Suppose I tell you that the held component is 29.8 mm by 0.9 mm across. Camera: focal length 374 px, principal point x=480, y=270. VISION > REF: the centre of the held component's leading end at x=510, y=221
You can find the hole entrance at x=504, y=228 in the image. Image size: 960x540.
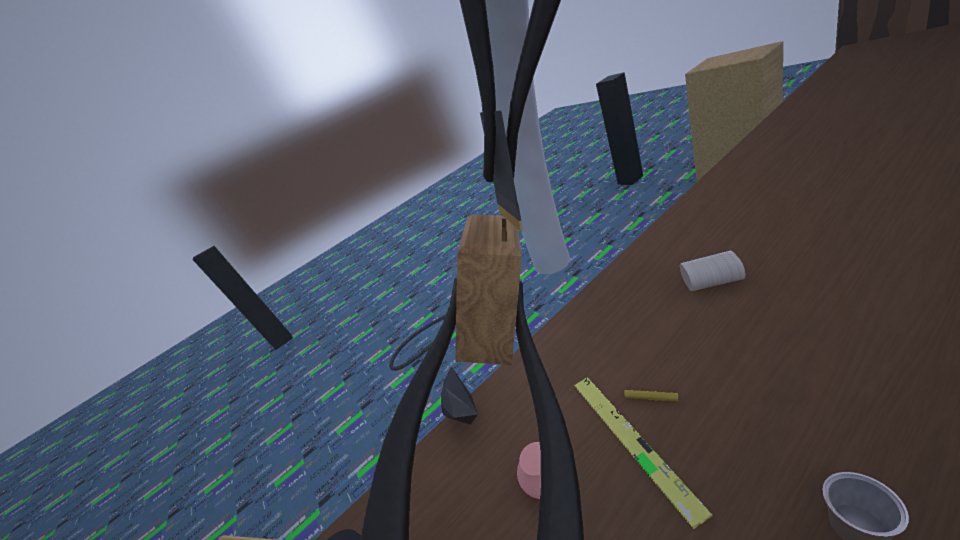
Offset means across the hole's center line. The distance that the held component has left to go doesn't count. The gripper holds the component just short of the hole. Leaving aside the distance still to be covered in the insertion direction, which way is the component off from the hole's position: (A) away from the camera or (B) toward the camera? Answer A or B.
B
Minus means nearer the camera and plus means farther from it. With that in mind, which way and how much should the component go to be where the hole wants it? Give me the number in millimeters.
+5.1 mm
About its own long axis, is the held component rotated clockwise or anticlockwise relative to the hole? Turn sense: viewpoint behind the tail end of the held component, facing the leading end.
anticlockwise
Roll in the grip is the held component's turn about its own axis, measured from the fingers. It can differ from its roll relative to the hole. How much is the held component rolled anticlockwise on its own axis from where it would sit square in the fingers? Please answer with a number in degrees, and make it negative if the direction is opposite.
15.1
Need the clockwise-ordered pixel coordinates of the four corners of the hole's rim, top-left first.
x=501, y=218, x=506, y=218, x=507, y=241, x=502, y=241
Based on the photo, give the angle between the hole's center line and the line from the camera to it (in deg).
72.6°
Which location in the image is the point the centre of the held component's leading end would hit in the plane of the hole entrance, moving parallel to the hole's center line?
x=509, y=232
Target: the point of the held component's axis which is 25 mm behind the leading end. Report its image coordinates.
x=497, y=155
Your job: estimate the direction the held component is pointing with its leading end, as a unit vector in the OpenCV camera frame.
[0.21, 0.89, 0.40]
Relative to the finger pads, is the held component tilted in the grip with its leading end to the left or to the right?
right
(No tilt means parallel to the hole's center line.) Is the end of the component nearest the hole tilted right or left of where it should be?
right
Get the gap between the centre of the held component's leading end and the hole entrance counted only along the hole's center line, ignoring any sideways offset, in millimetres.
4.7 mm
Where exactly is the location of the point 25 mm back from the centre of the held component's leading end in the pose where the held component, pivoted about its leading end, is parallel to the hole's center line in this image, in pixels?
x=515, y=153
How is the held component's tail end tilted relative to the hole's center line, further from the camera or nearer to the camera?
nearer
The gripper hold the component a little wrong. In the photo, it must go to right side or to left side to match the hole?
Left side
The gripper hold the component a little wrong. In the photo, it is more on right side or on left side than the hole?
Right side
